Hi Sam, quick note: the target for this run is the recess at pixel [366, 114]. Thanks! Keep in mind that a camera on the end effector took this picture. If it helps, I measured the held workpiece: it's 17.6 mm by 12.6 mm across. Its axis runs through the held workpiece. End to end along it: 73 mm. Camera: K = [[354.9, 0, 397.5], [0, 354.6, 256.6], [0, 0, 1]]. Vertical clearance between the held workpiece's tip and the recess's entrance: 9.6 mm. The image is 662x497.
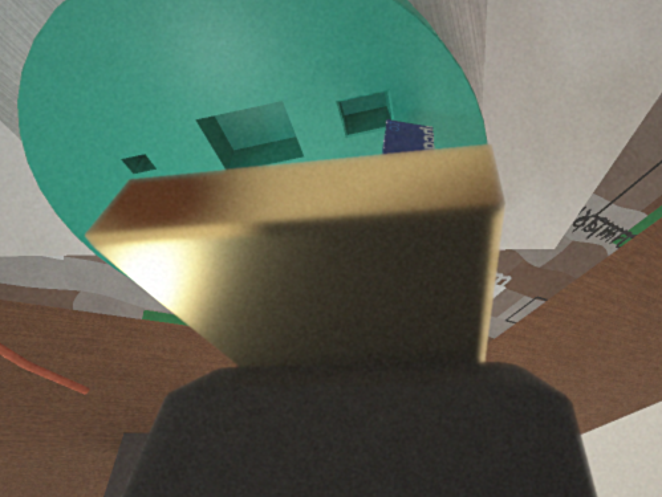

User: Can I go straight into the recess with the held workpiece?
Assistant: Not yet. Tilt the held workpiece's tail end 12 deg to the right, pivoting on its leading end. Roll it 17 deg anticlockwise, as seen from its tail end. Move the held workpiece 12.4 mm to the left and 8.8 mm toward the viewer. Then push it straight in.
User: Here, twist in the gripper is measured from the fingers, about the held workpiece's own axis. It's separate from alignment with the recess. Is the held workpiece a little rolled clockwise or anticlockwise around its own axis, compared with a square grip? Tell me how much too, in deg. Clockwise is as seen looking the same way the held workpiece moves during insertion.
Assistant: Clockwise, 17 deg
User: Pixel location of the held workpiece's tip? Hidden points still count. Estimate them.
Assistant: (407, 137)
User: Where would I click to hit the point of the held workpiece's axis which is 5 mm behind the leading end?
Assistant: (406, 144)
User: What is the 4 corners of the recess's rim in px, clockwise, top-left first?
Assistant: (338, 102), (388, 91), (393, 126), (347, 136)
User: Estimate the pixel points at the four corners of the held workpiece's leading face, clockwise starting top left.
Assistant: (388, 119), (431, 127), (424, 153), (383, 146)
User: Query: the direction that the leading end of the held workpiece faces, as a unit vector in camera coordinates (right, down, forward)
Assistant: [0.03, -0.77, 0.63]
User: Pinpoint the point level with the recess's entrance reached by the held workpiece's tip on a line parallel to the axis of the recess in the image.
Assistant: (402, 124)
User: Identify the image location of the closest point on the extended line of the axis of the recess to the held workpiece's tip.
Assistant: (369, 127)
